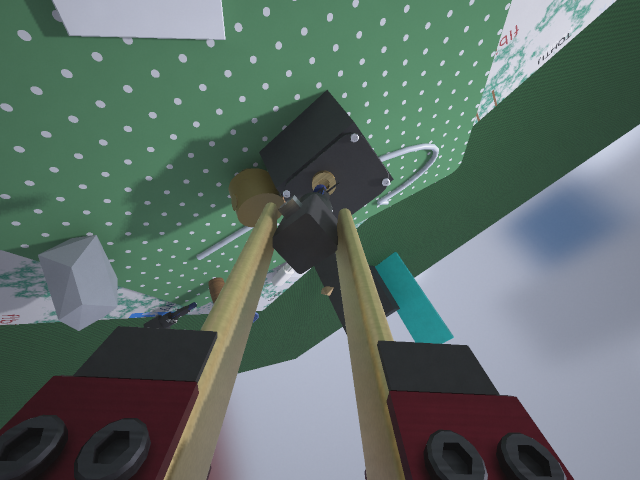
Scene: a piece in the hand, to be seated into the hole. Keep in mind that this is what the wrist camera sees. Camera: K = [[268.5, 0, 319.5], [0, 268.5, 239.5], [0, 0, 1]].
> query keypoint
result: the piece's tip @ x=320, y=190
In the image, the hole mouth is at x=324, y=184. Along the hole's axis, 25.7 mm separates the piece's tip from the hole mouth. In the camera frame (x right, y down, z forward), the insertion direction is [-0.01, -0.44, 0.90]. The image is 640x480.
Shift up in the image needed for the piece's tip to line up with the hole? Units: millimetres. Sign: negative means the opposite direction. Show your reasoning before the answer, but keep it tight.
Tip at x=320, y=190, hole at x=324, y=184
Gap along the axis ≈ 25.7 mm
Pushed straight in, it lands at x=319, y=179
Its miss has a component of 5.0 px up in the image
Scale that way ≈ 1.47 px/mm
Offset = 5.0 / 1.47 = 3.4 mm
Answer: -3.4

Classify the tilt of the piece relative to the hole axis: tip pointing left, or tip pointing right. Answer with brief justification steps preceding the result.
Tip at x=320, y=190
50 mm back along its center line: x=310, y=221
If it were straight, that would be at x=322, y=222
The difference has a component of 11.8 px left
At about 2.39 px/mm, that's 11.8 / 2.39 = 4.9 mm
Its back end leans asin(4.9 / 50) = 6° that way, so its tip points right
Answer: right
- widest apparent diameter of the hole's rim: 11 px
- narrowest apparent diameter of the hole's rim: 11 px
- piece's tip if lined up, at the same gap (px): x=325, y=195
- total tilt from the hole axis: 6°
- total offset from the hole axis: 4.4 mm
